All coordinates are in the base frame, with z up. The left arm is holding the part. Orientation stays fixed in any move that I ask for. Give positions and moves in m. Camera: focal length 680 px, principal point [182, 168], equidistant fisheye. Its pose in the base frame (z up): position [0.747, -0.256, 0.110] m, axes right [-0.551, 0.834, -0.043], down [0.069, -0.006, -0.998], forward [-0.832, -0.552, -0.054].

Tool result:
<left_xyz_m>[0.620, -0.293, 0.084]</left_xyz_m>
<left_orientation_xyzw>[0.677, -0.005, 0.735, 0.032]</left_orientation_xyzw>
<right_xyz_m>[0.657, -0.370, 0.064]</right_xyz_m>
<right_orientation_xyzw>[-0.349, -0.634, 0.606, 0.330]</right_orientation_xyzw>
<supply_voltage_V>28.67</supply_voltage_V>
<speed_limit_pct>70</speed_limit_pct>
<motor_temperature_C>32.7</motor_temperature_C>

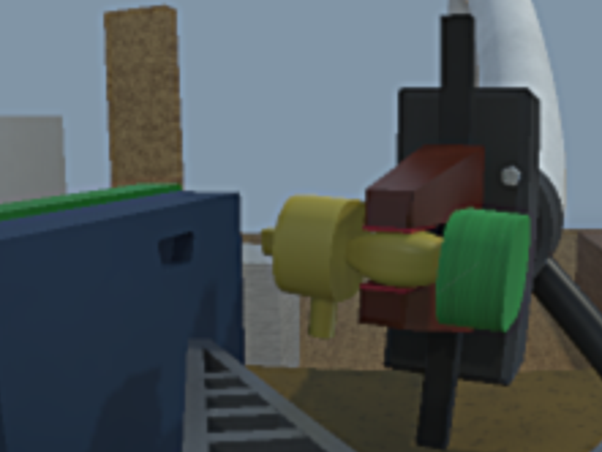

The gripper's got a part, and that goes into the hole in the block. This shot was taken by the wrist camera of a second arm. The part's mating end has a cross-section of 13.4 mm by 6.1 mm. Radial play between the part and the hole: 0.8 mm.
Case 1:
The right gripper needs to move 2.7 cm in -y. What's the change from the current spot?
[0.000, -0.027, 0.000]

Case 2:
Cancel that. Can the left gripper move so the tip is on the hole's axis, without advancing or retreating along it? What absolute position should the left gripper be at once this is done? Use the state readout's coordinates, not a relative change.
[0.625, -0.293, 0.081]
